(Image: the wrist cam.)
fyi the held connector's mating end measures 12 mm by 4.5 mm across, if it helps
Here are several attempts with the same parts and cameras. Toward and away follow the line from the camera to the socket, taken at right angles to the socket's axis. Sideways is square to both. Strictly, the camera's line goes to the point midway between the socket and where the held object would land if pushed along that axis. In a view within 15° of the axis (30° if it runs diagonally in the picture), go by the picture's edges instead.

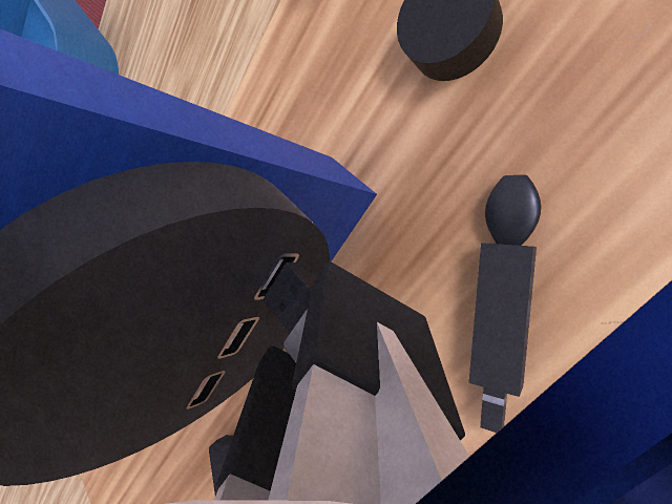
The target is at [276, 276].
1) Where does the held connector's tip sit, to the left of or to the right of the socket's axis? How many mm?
0 mm
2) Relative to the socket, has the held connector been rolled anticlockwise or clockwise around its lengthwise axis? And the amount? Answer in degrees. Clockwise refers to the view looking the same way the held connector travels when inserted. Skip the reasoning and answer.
0°
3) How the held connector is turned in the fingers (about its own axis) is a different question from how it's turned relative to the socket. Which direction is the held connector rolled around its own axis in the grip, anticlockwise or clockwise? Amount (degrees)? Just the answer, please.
0°
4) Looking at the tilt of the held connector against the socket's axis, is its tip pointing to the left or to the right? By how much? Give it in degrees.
0°
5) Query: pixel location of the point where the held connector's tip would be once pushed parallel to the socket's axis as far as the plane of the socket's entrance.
[276, 276]
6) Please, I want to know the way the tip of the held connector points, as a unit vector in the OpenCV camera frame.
[-0.64, -0.63, 0.43]

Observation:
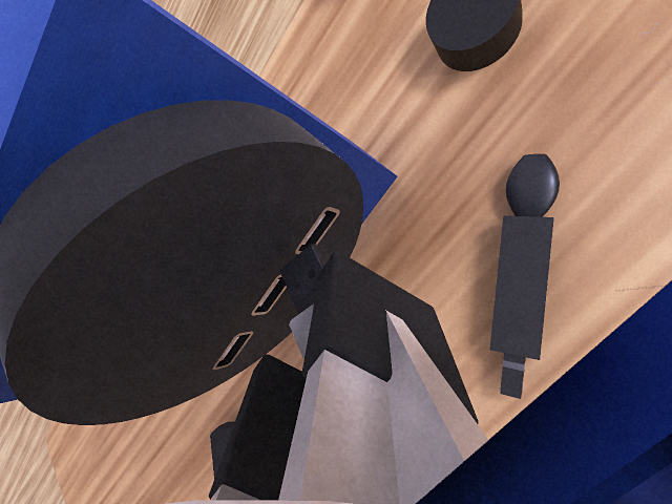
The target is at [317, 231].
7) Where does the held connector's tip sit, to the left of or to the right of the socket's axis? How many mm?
7 mm left
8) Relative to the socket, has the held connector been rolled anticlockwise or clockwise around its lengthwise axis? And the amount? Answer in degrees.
9° anticlockwise
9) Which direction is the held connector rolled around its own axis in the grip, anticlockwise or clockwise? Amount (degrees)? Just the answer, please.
4° anticlockwise
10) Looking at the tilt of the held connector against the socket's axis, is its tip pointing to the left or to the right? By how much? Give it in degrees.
17° right
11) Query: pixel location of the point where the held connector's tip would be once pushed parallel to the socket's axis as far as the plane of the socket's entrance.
[289, 245]
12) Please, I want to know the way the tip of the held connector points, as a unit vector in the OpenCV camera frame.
[-0.43, -0.85, 0.32]

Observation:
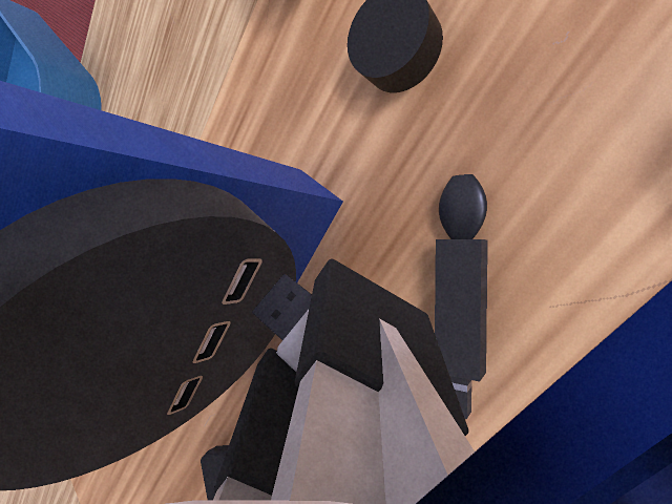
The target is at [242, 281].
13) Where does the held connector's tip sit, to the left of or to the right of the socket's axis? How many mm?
3 mm right
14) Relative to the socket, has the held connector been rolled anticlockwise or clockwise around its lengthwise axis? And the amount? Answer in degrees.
31° clockwise
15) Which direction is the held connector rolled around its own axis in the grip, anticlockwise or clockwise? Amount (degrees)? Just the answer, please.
31° clockwise
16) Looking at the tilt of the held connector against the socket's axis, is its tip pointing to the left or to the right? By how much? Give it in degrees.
5° left
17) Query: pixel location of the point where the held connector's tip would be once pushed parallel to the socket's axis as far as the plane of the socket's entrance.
[247, 270]
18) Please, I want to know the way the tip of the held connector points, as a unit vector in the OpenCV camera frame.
[-0.74, -0.49, 0.47]

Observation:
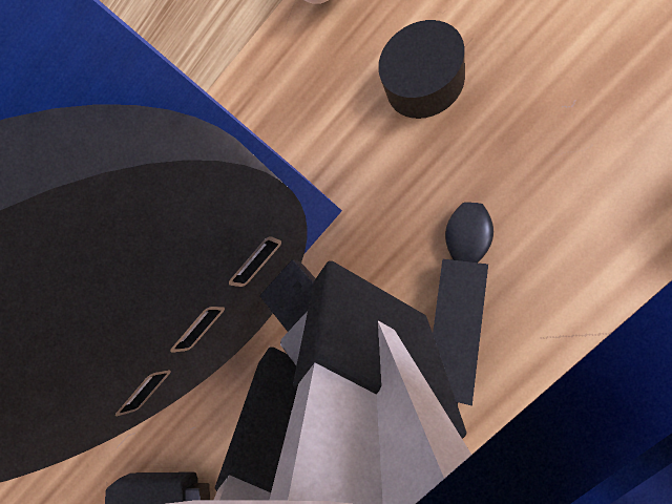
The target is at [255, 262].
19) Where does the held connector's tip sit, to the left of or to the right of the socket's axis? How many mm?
2 mm right
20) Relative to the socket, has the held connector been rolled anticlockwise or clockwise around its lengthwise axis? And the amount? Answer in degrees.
1° anticlockwise
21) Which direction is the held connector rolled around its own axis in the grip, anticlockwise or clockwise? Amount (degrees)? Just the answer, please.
15° clockwise
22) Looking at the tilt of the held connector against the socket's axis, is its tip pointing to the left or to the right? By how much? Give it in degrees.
2° right
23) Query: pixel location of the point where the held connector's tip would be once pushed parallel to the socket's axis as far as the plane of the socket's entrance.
[267, 264]
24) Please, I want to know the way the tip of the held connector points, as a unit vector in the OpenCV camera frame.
[-0.64, -0.66, 0.39]

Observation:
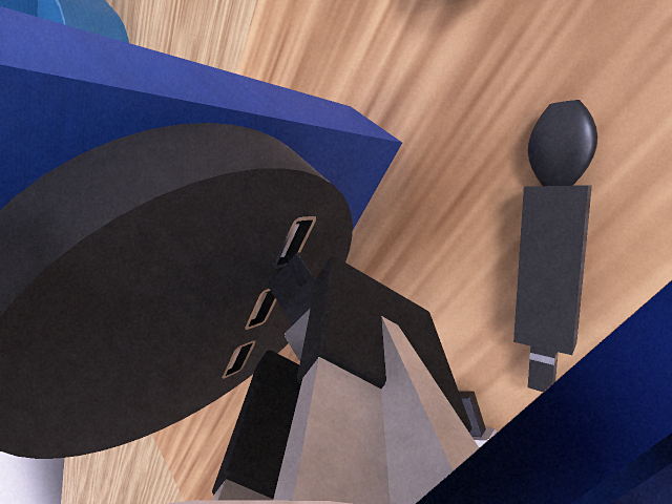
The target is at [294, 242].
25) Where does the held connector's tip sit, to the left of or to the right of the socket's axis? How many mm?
5 mm left
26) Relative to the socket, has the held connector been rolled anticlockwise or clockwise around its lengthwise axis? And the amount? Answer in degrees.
10° clockwise
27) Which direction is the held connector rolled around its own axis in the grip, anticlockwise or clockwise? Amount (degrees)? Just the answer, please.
0°
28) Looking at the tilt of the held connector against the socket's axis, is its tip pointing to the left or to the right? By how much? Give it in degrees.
8° right
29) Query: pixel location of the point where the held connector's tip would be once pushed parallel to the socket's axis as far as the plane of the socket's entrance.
[284, 265]
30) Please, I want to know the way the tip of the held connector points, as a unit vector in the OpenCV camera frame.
[-0.57, -0.76, 0.33]
